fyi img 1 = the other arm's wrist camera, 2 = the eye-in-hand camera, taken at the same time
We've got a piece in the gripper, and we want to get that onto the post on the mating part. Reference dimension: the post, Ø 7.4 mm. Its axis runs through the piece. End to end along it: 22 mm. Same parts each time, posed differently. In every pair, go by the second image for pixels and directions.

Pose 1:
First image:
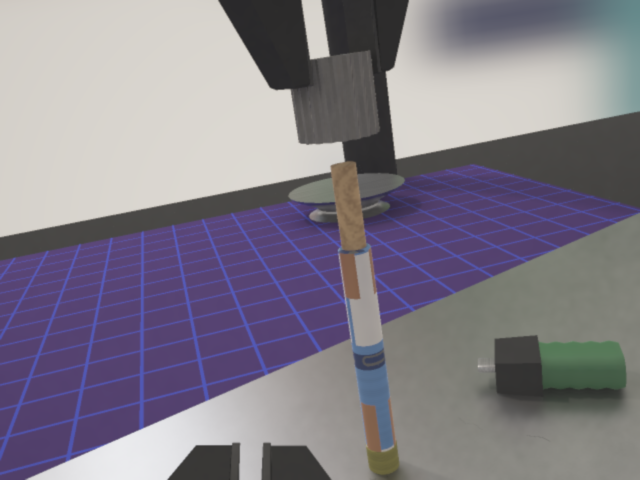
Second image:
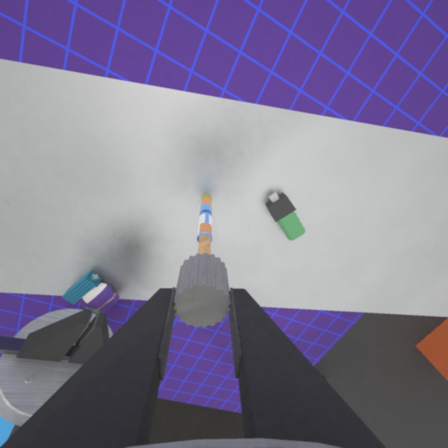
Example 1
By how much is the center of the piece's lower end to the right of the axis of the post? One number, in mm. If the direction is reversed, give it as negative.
0
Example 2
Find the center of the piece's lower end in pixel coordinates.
(203, 272)

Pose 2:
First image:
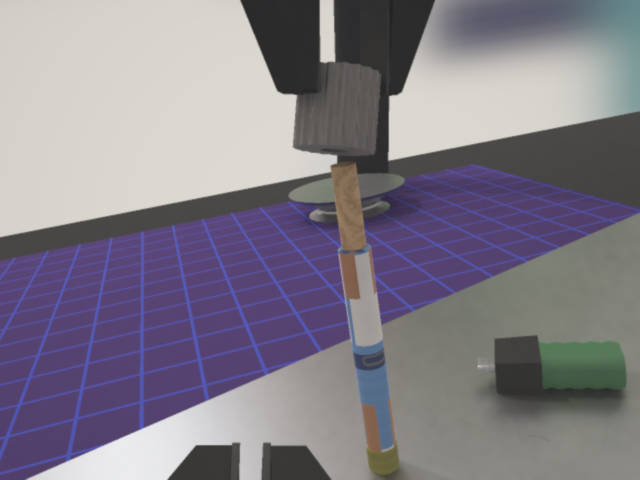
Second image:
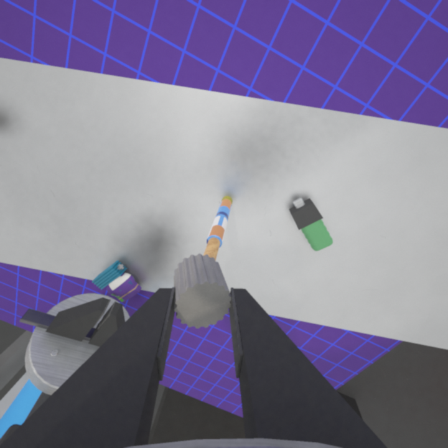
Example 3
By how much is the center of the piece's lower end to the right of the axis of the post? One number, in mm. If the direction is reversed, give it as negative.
-3
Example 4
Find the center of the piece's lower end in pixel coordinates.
(197, 274)

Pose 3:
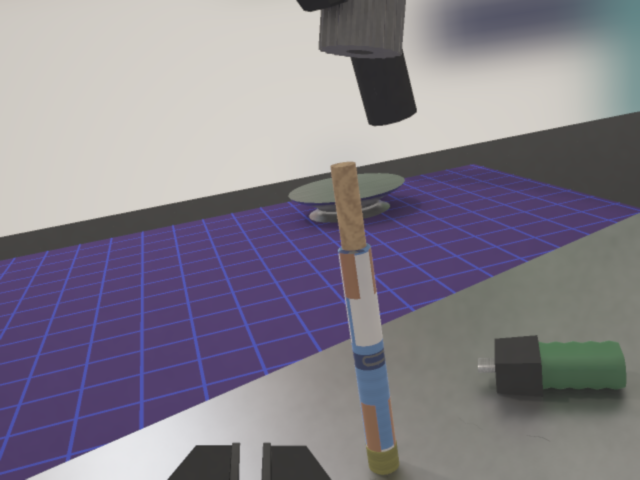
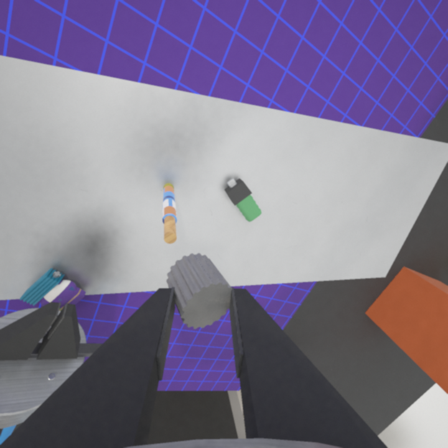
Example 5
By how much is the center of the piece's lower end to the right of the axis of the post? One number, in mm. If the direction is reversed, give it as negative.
9
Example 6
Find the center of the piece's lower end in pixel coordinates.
(190, 273)

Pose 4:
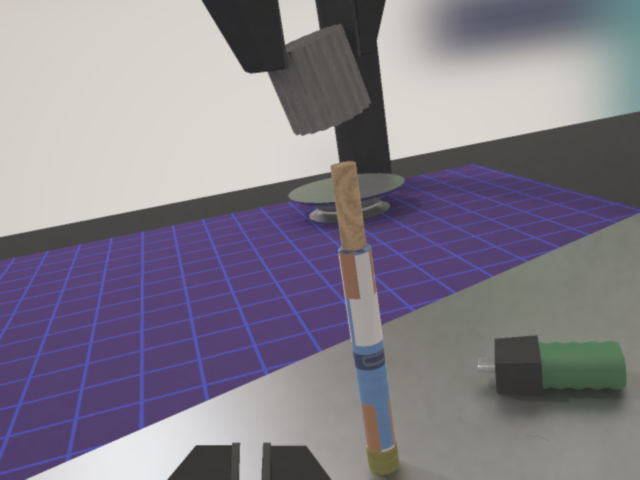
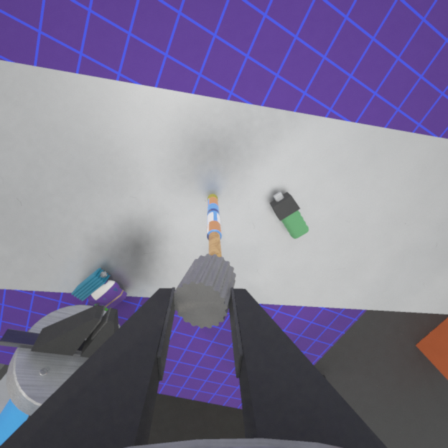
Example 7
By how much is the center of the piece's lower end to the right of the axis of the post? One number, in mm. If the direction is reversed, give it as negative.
-2
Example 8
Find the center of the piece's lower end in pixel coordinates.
(212, 274)

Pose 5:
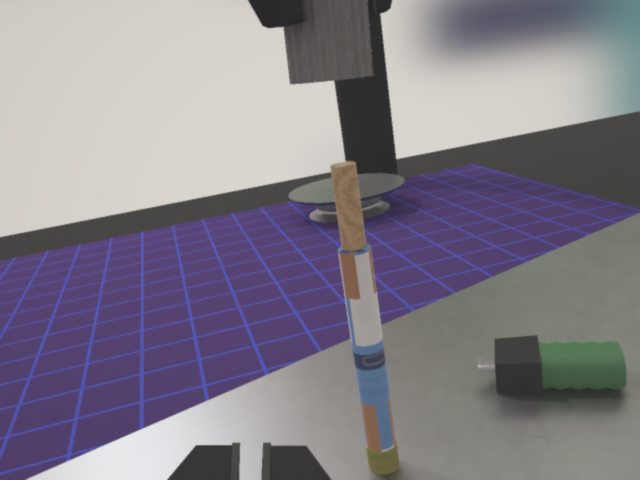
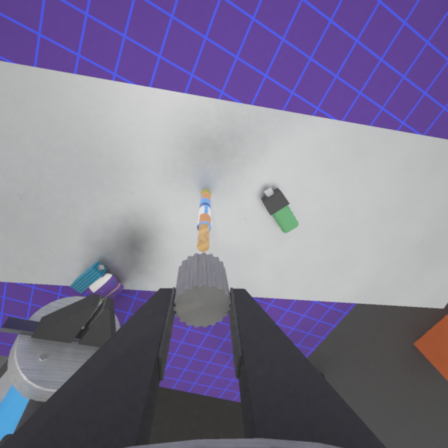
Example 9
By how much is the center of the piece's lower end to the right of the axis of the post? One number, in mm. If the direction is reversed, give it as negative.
0
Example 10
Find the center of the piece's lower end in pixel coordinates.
(202, 272)
